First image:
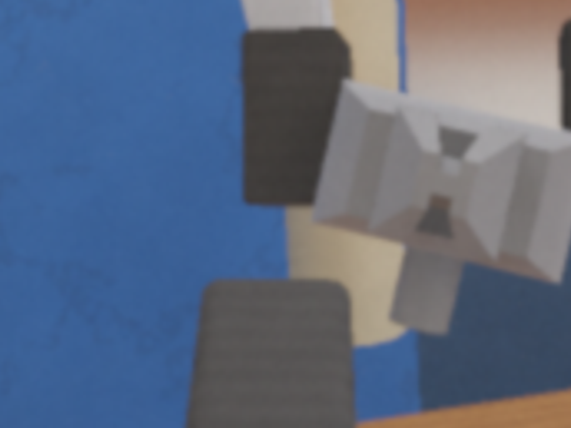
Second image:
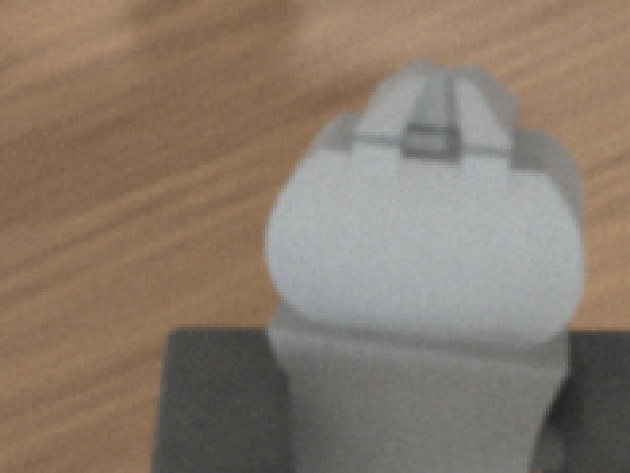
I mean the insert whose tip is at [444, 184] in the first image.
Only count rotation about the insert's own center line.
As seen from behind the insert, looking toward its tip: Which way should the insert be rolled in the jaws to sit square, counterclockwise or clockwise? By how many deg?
15° clockwise

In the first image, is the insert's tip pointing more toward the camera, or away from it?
Toward

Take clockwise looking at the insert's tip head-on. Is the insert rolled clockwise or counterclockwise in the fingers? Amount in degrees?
15° clockwise

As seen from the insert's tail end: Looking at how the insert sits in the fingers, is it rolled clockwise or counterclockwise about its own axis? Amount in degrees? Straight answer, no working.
15° counterclockwise
